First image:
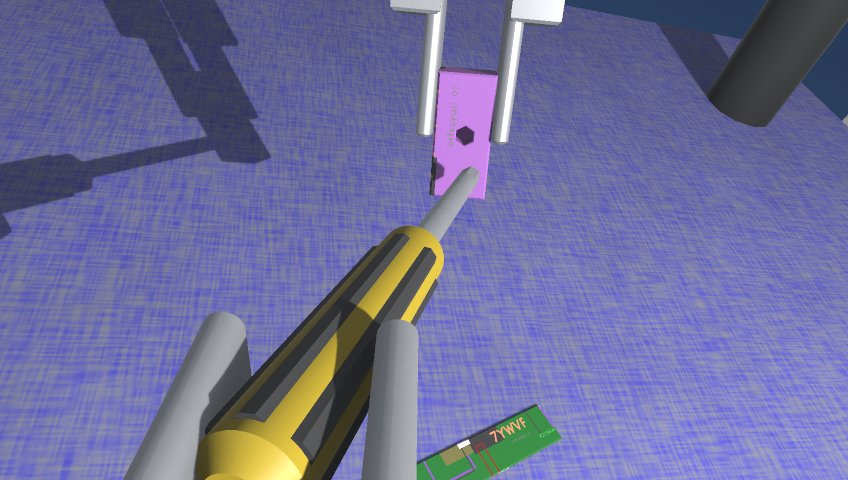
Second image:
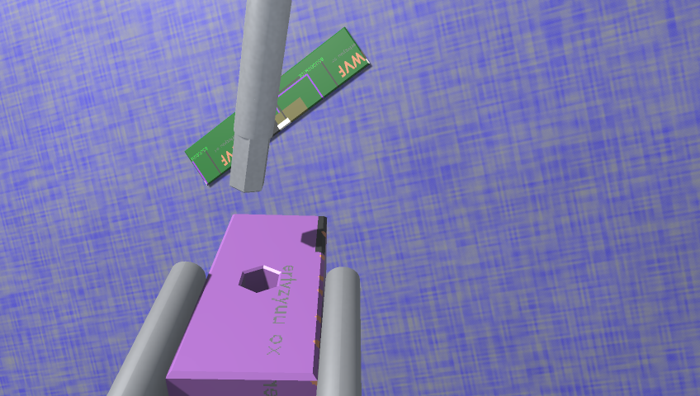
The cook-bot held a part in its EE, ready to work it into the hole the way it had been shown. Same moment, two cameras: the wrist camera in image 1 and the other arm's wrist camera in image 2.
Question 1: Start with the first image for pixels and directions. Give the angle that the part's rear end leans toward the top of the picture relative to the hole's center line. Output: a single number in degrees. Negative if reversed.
1
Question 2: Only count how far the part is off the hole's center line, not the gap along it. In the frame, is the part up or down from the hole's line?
It's down from the line in the frame.
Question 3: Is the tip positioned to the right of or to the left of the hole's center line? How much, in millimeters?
2.5 mm right
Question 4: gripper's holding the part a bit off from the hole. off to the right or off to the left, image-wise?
to the right
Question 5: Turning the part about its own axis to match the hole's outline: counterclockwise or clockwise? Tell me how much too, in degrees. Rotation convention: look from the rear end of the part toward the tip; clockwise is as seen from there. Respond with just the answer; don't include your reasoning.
0°
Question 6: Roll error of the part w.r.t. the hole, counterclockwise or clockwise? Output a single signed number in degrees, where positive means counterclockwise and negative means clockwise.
0
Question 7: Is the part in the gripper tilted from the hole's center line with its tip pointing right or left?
Right
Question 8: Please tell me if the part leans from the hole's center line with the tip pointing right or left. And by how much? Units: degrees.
10° right
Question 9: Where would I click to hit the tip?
x=470, y=175
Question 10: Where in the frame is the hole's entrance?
x=464, y=136
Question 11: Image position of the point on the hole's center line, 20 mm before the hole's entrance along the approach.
x=463, y=149
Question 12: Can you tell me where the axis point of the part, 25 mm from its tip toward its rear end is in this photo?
x=455, y=195
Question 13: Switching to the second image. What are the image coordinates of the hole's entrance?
x=260, y=278
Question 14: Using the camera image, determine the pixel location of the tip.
x=246, y=185
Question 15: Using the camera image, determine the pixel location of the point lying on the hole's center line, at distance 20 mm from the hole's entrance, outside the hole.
x=253, y=168
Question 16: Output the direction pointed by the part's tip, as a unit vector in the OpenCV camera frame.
[-0.21, 0.86, 0.46]
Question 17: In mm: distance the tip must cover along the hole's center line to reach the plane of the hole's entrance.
12.3 mm
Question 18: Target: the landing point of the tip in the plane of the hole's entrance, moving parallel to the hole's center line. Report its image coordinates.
x=250, y=245
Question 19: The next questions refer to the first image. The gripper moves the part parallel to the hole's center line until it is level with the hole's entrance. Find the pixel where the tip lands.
x=471, y=165
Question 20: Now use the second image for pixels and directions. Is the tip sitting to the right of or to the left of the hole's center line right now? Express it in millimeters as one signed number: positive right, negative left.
-1.2
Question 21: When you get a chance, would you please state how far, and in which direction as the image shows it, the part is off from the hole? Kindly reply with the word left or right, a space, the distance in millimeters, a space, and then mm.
left 1.2 mm
